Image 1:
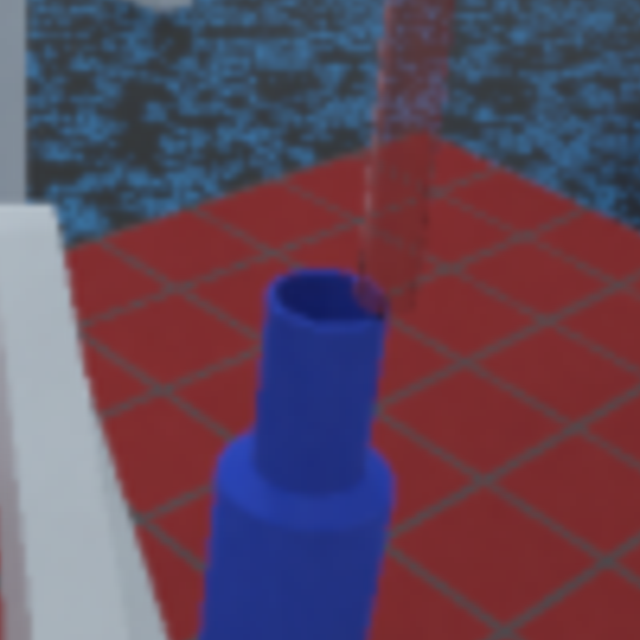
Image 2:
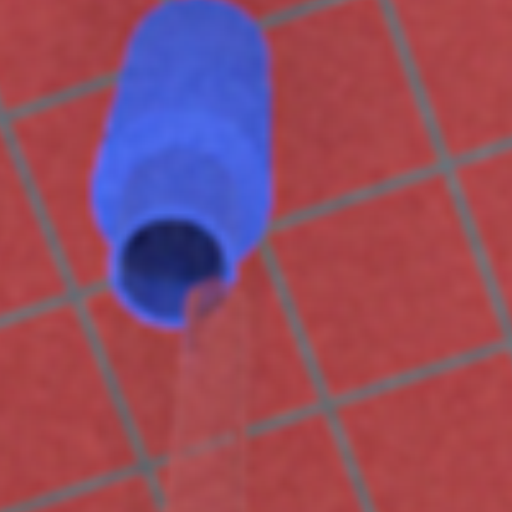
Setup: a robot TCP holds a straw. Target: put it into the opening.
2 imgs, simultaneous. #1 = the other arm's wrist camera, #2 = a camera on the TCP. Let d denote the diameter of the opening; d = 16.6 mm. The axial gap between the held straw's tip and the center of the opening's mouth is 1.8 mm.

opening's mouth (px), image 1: (328, 296)
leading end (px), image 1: (385, 299)
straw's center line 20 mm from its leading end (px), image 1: (400, 180)
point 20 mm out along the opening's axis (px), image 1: (341, 179)
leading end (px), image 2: (217, 310)
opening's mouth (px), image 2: (172, 268)
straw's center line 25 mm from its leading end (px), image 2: (212, 378)
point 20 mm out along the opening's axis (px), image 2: (165, 319)
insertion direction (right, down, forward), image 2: [0.04, -0.20, 0.98]
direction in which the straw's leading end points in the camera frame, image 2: [0.04, -0.20, 0.98]
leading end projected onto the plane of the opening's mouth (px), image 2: (217, 305)
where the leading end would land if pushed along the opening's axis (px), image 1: (384, 309)

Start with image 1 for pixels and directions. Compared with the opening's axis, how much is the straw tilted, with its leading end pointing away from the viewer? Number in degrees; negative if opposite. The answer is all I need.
0

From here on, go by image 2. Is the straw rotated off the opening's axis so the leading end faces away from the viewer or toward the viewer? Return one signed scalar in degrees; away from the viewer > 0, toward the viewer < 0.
0

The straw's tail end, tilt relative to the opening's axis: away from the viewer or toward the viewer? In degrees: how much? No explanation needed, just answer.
0°
